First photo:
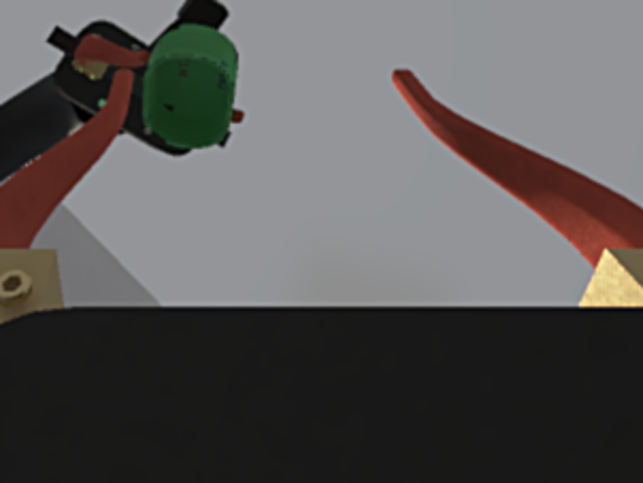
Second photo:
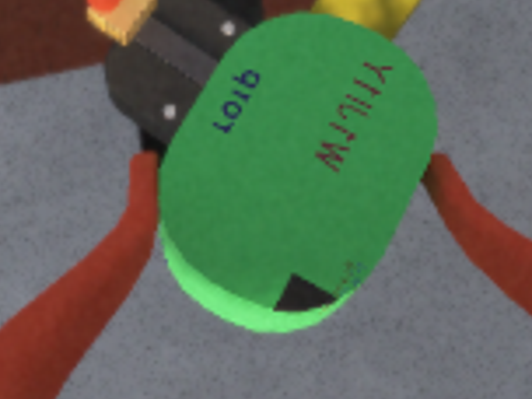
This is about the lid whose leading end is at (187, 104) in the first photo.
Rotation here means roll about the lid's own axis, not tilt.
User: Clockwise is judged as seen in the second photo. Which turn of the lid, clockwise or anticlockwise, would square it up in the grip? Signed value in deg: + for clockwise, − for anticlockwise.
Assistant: -30
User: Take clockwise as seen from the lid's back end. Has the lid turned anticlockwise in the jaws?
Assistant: no
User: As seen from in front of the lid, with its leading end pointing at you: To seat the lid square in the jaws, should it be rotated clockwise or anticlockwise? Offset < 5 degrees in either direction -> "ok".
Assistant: clockwise
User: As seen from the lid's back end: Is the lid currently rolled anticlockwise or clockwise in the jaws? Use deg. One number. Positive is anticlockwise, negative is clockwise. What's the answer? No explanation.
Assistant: -30
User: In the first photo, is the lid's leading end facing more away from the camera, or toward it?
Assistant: toward
